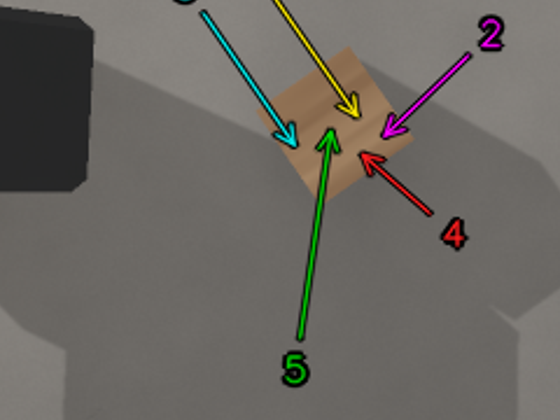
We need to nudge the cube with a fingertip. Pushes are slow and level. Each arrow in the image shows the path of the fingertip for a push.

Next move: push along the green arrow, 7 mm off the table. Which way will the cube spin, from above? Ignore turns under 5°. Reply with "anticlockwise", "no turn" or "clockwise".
no turn
